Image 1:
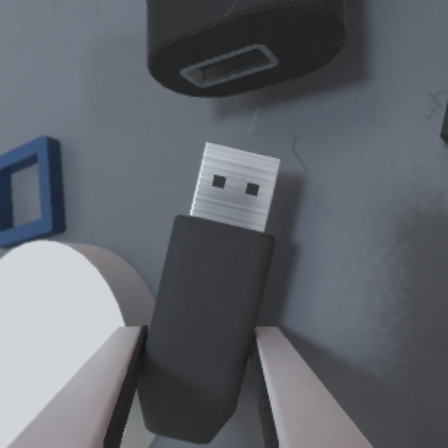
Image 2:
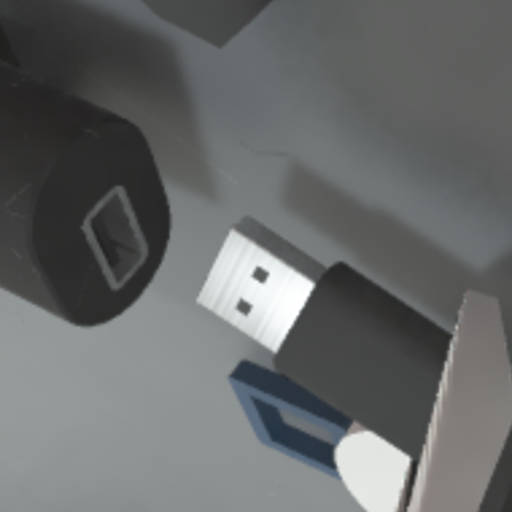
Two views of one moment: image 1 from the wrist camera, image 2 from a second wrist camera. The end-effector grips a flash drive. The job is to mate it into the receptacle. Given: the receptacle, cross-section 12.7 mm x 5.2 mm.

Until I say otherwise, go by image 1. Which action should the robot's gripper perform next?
Tilt the flash drive's back end 15 degrees to the right and 7 degrees nearer to the camera, pivoting on its tip. Turn it 31 degrees anticlockwise, as seen from its back end. Shift the flash drive 2.0 mm to the left and 3.2 mm nearer to the camera. Then push it straight in.
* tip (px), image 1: (243, 151)
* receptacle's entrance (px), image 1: (228, 67)
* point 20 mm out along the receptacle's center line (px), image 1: (231, 194)
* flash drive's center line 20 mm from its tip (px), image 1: (214, 273)
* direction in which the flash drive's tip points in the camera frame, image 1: [0.22, -0.97, -0.04]
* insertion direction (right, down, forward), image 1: [-0.02, -1.00, 0.09]
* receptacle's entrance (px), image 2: (117, 239)
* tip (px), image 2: (220, 257)
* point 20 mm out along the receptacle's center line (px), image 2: (256, 307)
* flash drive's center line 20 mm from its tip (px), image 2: (359, 349)
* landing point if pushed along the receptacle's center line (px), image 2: (136, 216)
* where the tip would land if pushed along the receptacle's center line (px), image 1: (241, 76)
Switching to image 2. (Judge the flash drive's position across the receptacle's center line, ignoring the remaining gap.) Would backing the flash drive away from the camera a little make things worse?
Yes
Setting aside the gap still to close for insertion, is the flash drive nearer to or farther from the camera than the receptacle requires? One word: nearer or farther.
farther
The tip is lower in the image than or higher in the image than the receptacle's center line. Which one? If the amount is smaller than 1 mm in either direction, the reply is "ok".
higher
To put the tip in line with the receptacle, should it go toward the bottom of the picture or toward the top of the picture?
down
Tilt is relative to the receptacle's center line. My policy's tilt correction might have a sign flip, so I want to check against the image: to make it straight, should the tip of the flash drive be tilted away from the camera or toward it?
The tip should be tilted away from the camera.
